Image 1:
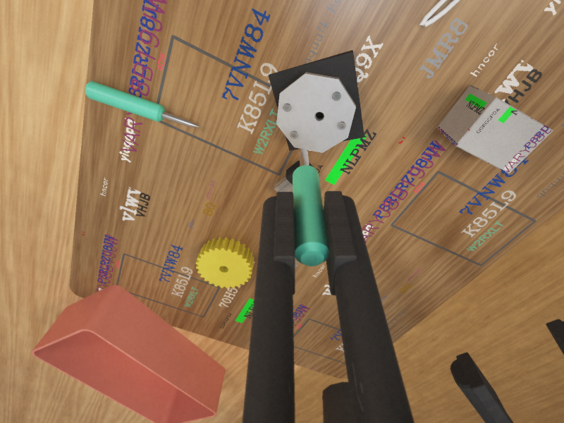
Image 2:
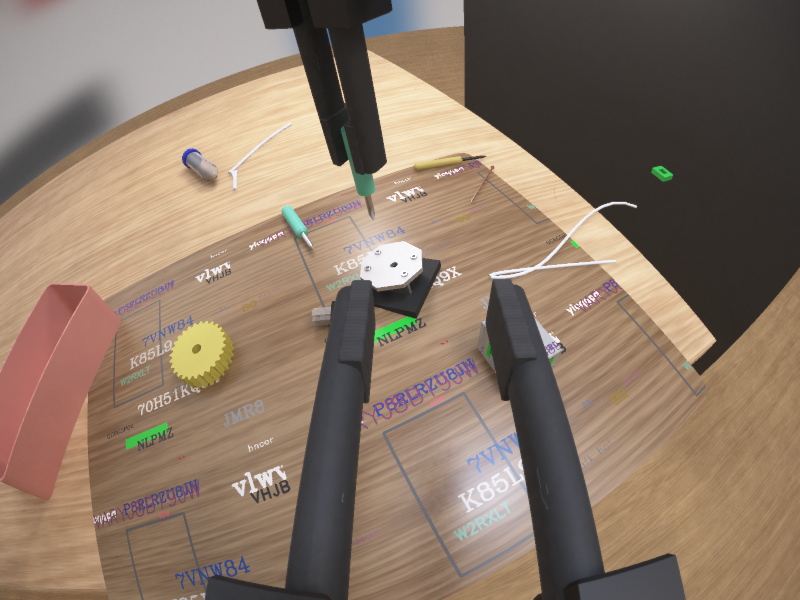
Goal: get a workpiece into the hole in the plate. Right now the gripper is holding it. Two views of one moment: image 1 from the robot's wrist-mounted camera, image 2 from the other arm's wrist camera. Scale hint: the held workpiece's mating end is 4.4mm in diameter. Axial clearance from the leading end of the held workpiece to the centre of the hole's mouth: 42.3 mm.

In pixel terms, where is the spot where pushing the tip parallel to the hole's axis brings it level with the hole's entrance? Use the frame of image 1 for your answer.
(312, 118)

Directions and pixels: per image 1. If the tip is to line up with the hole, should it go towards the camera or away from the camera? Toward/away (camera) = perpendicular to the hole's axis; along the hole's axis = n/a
towards

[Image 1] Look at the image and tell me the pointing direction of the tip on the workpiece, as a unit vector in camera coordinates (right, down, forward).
[0.01, -0.65, 0.76]

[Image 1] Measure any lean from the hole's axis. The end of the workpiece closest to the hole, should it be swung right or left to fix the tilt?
It should be swung right.

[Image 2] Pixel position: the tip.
(373, 220)

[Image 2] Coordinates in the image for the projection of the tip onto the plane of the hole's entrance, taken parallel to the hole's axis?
(388, 264)

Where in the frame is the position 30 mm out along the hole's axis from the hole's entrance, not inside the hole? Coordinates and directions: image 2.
(383, 234)

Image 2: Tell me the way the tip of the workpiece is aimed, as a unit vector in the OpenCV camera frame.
[0.11, 0.52, 0.85]

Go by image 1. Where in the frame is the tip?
(303, 146)

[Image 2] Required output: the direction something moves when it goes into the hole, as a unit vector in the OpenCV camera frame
[0.22, 0.64, 0.74]

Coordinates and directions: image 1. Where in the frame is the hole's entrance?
(319, 116)

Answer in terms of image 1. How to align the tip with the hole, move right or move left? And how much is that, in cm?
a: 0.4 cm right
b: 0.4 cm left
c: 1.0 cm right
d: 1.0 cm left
a

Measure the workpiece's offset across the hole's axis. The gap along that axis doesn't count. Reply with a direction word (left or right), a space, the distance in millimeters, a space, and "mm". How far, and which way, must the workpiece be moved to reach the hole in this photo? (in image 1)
right 4 mm

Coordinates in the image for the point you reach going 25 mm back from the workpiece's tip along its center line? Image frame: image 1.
(305, 173)

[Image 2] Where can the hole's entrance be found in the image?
(393, 264)

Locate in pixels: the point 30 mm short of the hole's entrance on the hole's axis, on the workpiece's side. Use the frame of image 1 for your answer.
(313, 135)

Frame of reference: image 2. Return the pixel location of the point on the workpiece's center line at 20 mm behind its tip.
(368, 198)

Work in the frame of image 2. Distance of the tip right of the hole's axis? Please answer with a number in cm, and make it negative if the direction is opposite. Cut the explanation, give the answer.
-0.4
